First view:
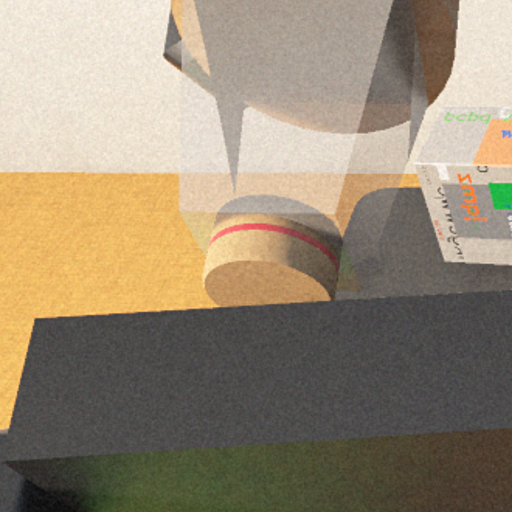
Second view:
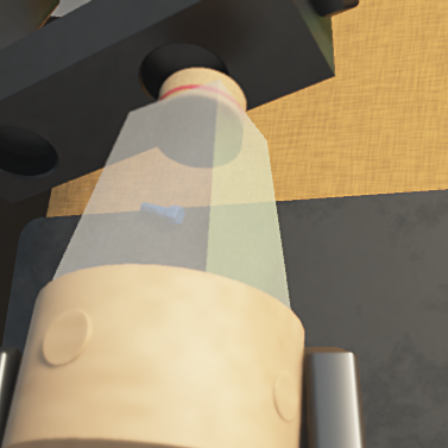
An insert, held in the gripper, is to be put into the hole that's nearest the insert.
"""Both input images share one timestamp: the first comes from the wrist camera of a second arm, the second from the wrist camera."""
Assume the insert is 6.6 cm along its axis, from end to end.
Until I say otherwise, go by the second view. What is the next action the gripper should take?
Swing the insert's tail end 4 degrees right and 3 degrees toward the camera, pivoting on its tip. Move the insert 3.6 mm left and 4.5 mm away from the camera. Then guide it straight in.
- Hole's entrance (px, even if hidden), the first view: (314, 362)
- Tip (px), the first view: (268, 295)
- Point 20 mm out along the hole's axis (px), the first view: (322, 226)
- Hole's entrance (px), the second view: (184, 80)
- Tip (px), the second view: (203, 99)
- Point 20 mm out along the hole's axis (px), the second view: (178, 164)
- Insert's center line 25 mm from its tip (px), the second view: (186, 218)
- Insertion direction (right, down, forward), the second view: [0.01, -0.90, 0.44]
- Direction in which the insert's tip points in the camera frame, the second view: [0.08, -0.91, 0.41]
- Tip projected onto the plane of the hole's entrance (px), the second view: (205, 63)
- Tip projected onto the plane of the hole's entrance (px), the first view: (262, 359)
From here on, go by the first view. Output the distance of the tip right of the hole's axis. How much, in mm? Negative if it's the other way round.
-5.8
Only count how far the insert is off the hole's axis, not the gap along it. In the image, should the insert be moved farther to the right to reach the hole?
Yes
